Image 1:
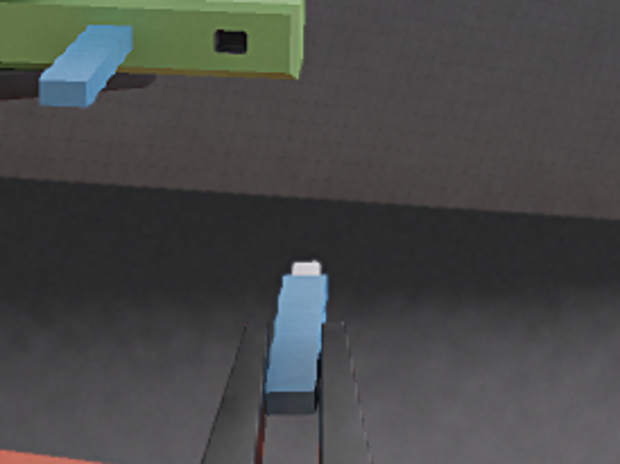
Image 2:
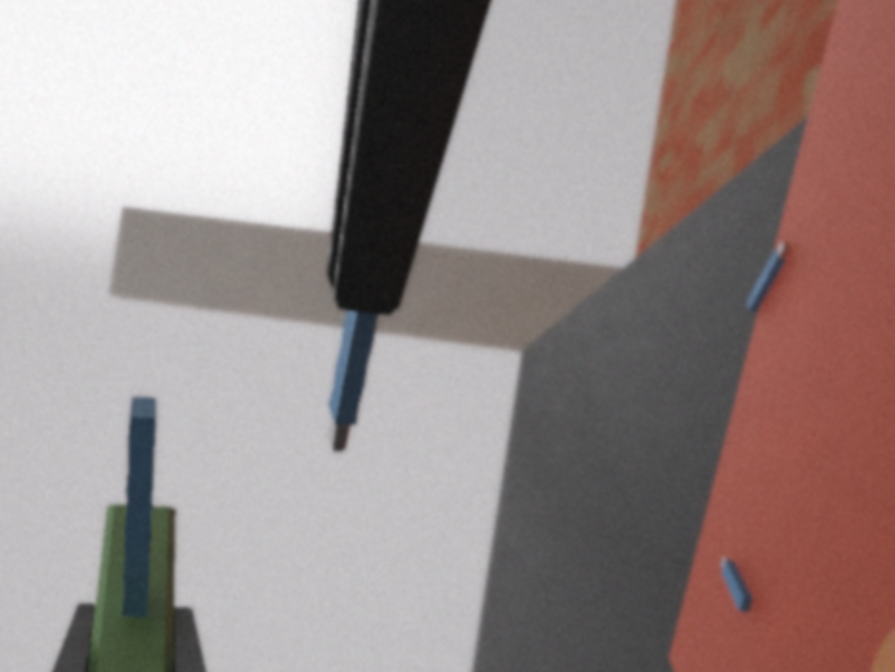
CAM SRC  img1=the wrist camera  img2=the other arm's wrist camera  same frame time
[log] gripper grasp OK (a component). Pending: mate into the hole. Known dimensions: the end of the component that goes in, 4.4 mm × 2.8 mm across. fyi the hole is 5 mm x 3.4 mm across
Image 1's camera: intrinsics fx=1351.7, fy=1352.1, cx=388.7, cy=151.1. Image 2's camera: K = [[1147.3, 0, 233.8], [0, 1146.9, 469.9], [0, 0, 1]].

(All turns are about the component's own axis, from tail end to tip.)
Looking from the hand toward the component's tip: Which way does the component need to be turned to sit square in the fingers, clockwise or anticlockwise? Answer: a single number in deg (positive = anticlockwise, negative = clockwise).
-4
